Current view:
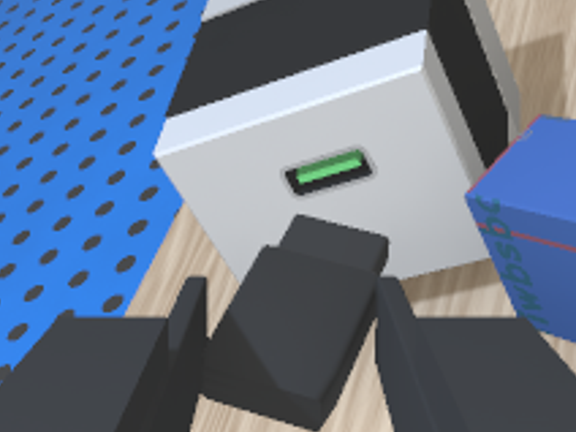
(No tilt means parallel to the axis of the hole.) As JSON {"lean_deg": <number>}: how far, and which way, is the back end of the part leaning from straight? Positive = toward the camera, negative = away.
{"lean_deg": -4}

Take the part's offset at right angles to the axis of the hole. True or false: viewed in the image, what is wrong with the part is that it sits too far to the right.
True

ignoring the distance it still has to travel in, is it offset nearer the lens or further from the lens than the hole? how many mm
nearer the lens, 14.4 mm

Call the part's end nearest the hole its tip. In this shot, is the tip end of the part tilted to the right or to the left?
It's tilted to the right.

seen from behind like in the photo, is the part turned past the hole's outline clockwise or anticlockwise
clockwise

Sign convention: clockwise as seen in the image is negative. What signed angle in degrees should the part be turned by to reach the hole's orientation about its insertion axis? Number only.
26

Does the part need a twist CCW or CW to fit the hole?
It needs a 26° twist CCW.
